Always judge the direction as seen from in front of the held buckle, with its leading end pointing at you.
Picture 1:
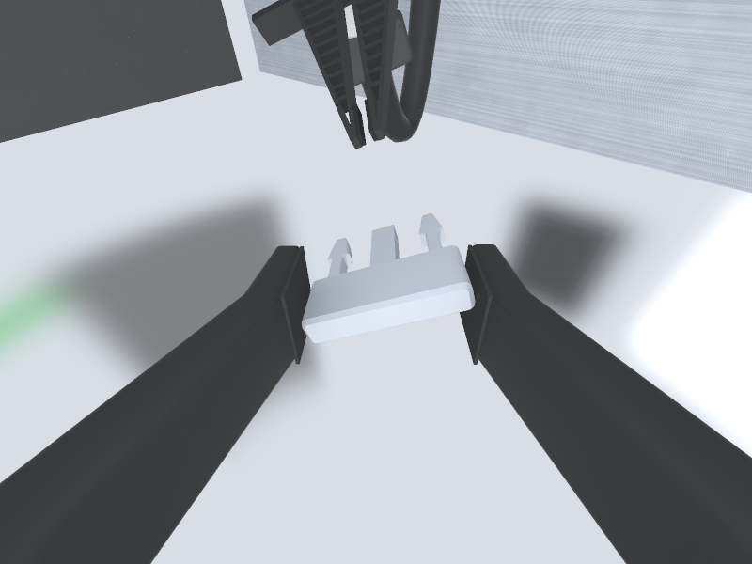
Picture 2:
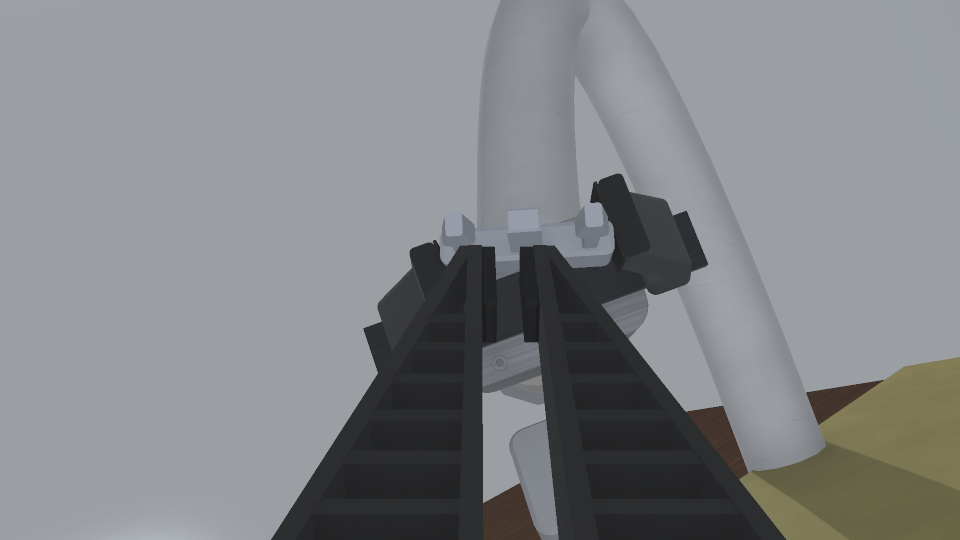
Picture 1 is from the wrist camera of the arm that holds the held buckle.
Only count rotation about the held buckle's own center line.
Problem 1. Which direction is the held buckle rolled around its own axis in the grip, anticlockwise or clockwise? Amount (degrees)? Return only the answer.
clockwise, 17°
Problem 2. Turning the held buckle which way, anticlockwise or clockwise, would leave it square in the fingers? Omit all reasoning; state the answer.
anticlockwise
